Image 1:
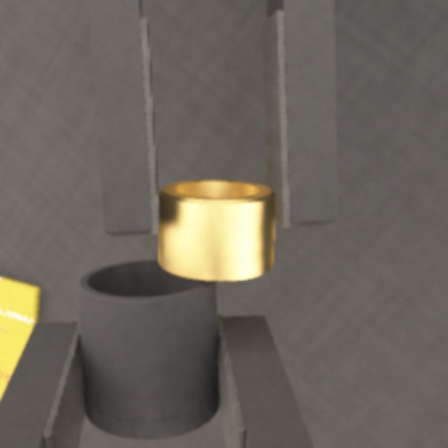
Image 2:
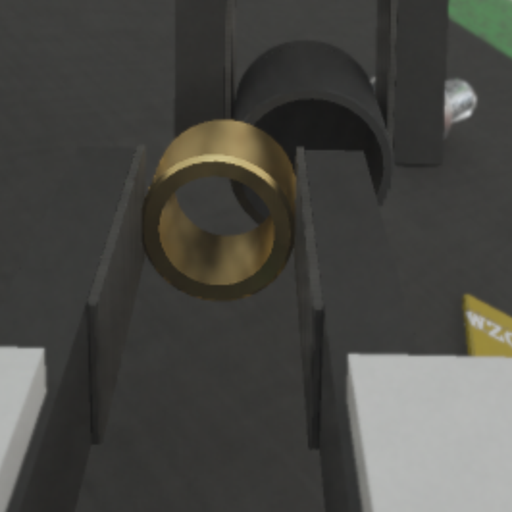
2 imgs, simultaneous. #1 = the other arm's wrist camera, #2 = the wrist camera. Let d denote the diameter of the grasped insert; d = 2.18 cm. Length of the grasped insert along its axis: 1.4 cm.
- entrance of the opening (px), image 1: (147, 277)
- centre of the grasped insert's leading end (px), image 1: (215, 261)
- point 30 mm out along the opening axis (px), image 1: (140, 117)
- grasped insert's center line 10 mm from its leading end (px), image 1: (216, 210)
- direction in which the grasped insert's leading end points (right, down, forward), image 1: [0.00, 0.99, 0.17]
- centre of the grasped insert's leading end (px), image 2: (225, 187)
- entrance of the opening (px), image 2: (310, 167)
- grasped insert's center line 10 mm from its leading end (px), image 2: (219, 217)
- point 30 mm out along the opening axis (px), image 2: (321, 276)
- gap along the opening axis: 1.8 mm
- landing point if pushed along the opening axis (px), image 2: (226, 181)
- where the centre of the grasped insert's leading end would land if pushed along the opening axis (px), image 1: (216, 270)
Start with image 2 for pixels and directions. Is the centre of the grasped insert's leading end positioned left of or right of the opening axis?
left
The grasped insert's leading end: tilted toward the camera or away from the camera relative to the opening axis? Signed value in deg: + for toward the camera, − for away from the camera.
-2
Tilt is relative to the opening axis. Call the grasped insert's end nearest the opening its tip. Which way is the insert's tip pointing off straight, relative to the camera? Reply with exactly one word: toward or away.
away
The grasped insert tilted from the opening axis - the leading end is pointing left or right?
right
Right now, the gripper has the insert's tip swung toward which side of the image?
Right
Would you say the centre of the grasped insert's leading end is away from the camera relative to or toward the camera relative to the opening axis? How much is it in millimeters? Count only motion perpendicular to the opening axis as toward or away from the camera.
away, 2.7 mm
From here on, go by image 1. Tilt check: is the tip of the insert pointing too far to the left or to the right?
left
